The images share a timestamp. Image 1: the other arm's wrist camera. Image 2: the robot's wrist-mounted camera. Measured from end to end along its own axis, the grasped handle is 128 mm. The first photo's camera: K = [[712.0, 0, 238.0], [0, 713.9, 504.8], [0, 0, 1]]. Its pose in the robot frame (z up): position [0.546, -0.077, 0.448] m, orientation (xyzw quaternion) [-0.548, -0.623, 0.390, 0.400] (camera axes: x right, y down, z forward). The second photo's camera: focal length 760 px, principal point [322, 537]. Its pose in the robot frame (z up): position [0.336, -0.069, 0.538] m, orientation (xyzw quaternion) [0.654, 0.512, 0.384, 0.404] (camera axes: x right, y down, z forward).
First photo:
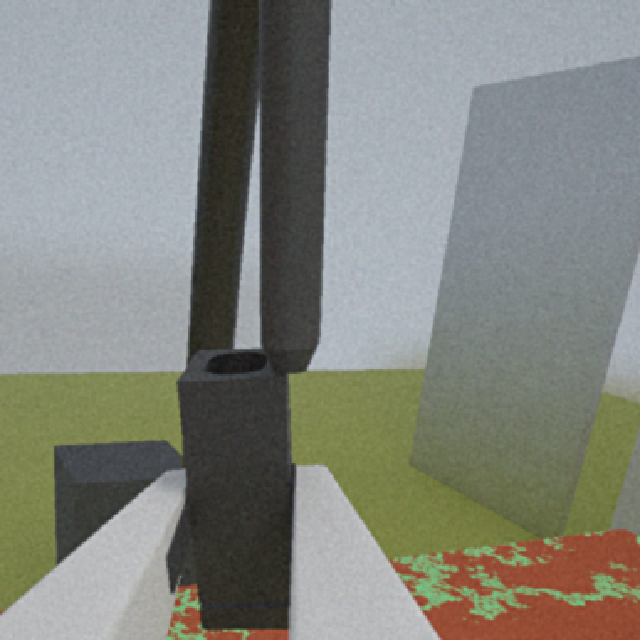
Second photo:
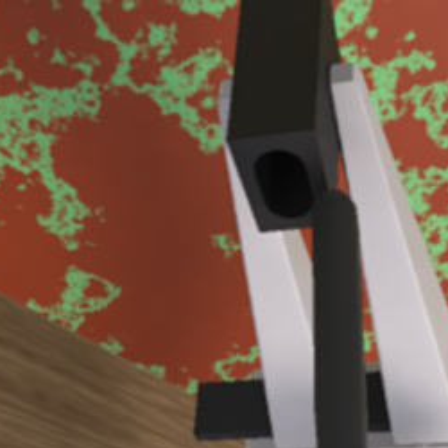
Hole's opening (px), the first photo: [237, 362]
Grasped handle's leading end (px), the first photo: [290, 366]
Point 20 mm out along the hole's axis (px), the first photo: [228, 222]
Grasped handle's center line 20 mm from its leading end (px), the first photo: [293, 217]
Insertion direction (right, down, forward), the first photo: [0.06, 0.92, 0.39]
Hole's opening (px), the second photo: [284, 186]
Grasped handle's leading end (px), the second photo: [335, 206]
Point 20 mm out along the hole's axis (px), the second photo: [278, 278]
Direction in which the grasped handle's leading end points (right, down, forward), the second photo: [-0.02, -0.95, 0.32]
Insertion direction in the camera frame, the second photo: [0.04, -0.94, 0.33]
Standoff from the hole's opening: 0.3 mm
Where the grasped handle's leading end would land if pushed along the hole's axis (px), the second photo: [335, 205]
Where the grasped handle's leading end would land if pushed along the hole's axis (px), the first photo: [290, 368]
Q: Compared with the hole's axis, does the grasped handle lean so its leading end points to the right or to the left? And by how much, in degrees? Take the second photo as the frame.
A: 3° left
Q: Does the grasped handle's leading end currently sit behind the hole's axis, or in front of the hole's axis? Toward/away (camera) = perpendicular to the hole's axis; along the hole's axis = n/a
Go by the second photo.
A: Behind
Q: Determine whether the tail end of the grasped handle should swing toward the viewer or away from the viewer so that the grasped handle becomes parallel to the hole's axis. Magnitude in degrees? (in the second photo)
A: 1° toward
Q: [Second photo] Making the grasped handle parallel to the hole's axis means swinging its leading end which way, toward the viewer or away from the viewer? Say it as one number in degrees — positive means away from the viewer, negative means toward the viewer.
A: 1
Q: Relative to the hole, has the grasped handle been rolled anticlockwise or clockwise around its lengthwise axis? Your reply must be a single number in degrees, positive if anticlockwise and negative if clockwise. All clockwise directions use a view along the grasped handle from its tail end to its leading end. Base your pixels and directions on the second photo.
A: -3
